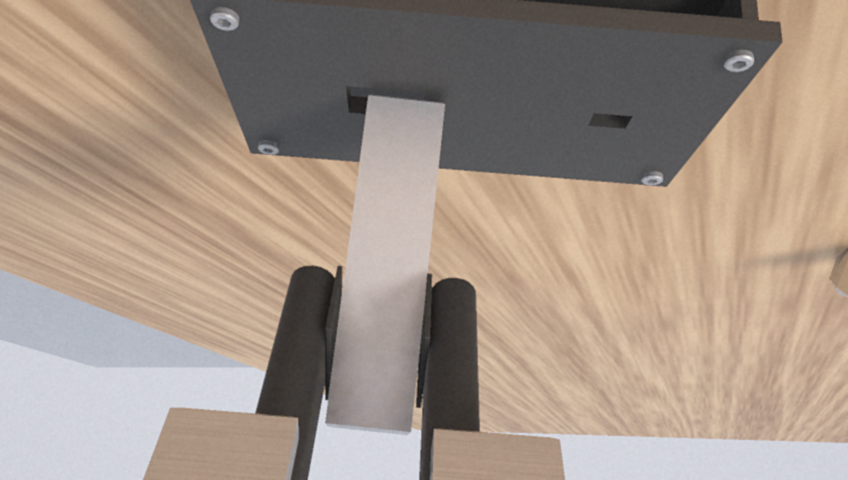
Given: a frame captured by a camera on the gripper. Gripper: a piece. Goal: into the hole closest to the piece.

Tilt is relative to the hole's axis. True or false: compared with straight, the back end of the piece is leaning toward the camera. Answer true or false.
false
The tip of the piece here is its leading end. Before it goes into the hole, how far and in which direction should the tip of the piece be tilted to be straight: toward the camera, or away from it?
5.6° away from the camera
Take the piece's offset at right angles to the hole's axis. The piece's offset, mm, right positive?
4.5 mm
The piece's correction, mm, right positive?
-4.5 mm
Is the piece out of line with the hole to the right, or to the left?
right
